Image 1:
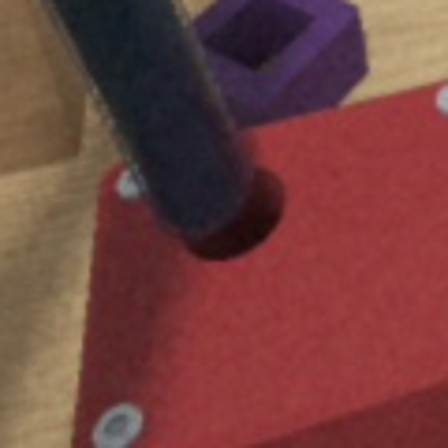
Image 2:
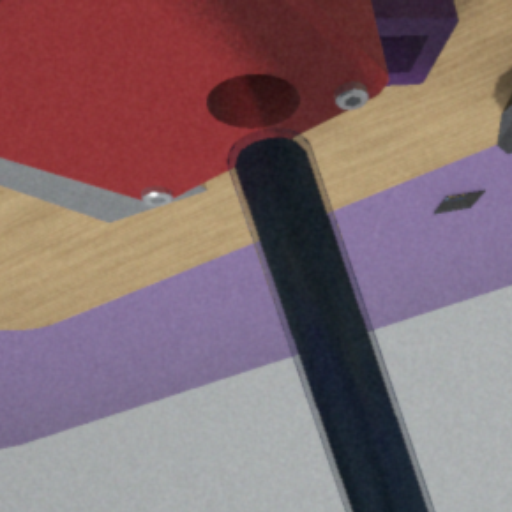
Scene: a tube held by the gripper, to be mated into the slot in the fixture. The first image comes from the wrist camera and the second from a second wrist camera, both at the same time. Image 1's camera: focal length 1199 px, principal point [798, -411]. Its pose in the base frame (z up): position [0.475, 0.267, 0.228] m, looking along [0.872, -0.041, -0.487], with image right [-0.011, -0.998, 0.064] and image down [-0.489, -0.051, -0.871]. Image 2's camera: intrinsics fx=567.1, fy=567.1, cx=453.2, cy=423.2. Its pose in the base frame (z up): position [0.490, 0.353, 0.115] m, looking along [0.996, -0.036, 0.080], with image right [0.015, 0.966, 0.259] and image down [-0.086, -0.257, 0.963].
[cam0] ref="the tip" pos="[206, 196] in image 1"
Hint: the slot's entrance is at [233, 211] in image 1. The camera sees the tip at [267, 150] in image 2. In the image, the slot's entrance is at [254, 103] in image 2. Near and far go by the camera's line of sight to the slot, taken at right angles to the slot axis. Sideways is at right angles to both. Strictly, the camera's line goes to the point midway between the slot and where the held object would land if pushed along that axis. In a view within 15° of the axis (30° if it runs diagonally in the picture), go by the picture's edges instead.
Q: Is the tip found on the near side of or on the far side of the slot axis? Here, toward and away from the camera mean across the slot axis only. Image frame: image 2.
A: near side
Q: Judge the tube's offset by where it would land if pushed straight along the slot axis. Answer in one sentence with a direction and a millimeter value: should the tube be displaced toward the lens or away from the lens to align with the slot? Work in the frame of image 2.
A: It should be displaced 3 mm away from the lens.
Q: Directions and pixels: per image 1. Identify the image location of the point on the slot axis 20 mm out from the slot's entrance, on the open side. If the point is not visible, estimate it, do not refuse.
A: [207, 125]
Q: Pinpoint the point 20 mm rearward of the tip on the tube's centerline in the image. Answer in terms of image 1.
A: [162, 102]
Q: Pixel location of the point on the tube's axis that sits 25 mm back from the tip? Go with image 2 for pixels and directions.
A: [324, 316]
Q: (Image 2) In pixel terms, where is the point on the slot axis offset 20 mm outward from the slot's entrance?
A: [286, 235]
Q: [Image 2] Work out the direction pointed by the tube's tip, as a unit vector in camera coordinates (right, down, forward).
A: [-0.32, -0.95, -0.02]
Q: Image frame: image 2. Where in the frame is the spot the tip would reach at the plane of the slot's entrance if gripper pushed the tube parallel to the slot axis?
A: [253, 90]
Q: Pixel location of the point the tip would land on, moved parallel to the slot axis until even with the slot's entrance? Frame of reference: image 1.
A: [217, 232]
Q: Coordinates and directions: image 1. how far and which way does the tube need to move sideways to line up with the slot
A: 2 mm right
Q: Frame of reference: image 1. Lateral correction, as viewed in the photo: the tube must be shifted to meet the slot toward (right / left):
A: Right
